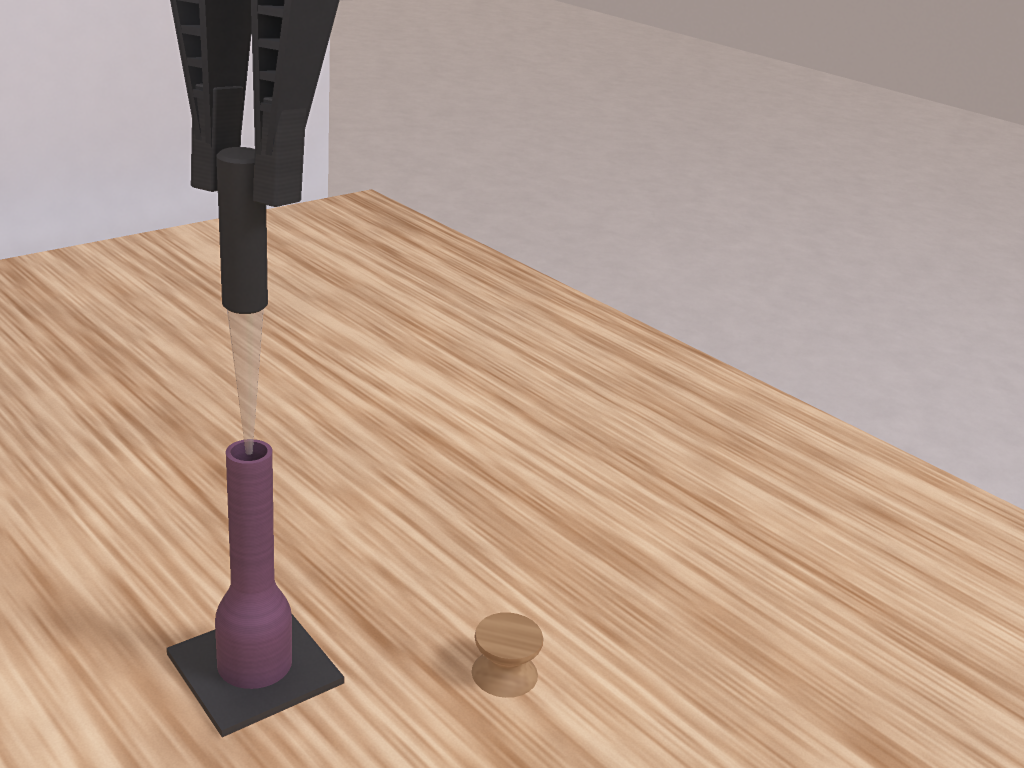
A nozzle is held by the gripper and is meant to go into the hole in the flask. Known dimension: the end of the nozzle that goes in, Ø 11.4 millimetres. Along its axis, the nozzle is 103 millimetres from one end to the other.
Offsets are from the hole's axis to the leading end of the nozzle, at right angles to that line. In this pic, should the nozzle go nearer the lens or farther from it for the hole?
Farther

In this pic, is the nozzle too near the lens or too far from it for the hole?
Too near

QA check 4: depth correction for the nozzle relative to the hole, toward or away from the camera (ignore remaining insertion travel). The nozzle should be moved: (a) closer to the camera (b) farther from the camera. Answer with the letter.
b
